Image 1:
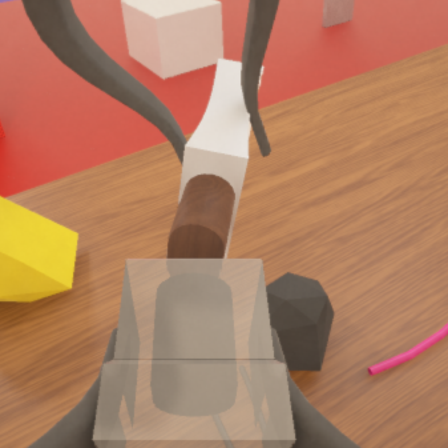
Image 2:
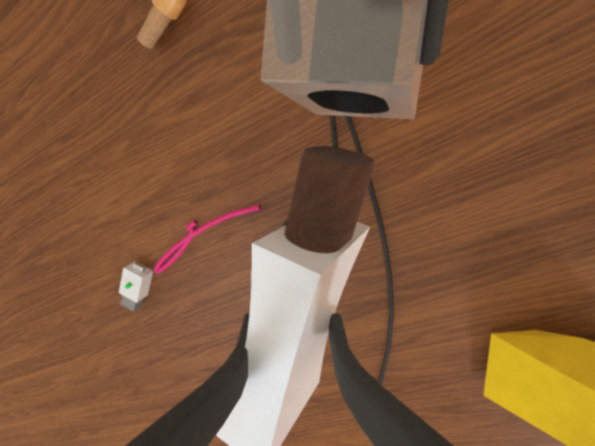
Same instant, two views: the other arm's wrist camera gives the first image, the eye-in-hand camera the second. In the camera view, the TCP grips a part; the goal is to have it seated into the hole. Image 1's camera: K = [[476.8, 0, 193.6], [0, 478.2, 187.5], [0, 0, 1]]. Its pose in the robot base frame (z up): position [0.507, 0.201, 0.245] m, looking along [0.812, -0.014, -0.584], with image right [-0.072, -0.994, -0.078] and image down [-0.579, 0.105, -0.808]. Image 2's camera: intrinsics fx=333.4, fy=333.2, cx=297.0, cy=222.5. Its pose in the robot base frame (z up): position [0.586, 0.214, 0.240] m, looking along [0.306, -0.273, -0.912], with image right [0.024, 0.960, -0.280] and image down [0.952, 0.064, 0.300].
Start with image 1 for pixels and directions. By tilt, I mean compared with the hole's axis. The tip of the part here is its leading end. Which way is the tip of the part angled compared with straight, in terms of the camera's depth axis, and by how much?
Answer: Toward the camera, 10°
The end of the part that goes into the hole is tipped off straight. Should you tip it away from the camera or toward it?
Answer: away
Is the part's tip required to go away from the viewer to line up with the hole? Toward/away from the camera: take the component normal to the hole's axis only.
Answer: Yes
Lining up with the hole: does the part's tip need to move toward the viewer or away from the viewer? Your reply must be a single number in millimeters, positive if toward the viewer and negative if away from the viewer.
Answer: -2.2
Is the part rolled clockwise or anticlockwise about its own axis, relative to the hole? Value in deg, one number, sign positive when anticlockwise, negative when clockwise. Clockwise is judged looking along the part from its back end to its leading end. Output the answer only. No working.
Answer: 6
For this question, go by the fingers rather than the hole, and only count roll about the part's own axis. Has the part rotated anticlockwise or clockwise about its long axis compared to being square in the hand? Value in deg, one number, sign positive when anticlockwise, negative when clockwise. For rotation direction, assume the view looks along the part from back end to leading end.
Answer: 28
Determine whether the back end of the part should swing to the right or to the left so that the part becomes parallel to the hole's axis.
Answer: Left
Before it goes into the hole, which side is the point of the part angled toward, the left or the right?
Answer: It's angled toward the left.
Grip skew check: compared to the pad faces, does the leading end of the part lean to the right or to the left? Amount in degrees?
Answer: 11° left
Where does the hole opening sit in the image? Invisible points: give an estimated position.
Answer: (194, 304)
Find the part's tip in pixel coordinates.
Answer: (194, 257)
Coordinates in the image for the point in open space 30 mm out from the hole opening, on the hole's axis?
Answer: (194, 210)
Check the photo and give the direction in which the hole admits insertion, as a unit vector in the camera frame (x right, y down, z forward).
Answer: [0.00, 0.71, -0.70]
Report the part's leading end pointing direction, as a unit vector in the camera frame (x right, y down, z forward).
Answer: [-0.18, 0.58, -0.80]
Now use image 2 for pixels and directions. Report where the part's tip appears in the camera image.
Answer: (341, 154)
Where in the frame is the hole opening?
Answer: (349, 103)
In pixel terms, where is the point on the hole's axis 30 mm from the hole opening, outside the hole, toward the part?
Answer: (334, 227)
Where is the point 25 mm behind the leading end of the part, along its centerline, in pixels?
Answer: (316, 246)
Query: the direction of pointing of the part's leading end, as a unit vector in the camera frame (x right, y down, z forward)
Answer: [0.21, -0.90, -0.38]
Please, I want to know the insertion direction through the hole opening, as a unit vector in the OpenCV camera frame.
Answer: [0.10, -0.98, -0.17]
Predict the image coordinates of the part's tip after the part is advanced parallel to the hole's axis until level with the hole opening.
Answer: (347, 101)
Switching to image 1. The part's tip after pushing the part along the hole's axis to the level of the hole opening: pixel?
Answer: (194, 299)
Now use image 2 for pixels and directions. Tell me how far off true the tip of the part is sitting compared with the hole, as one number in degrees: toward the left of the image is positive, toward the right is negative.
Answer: -8°
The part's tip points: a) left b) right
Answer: b
